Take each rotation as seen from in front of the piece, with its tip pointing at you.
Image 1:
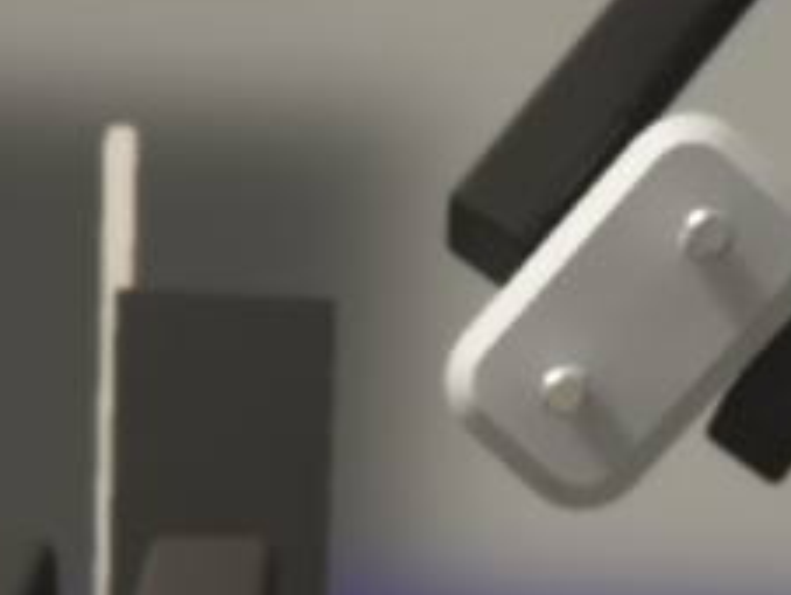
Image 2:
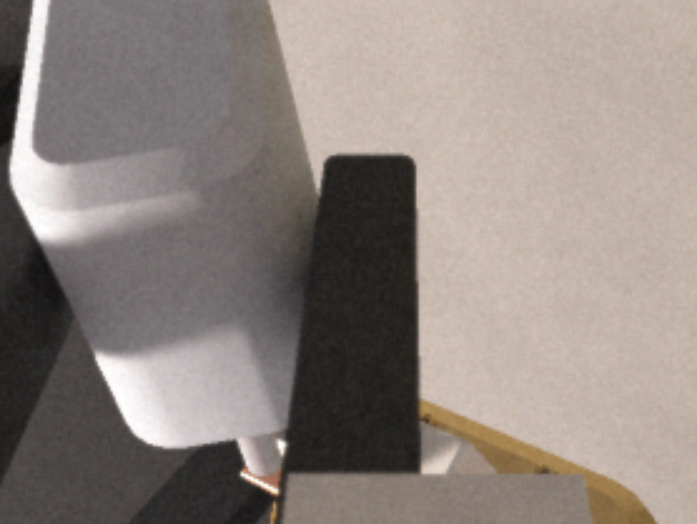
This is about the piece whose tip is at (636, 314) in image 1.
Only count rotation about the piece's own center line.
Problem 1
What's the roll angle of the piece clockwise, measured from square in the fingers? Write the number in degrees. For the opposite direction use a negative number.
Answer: +6.2
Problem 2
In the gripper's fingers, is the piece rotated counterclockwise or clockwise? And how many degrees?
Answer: clockwise, 6.2°
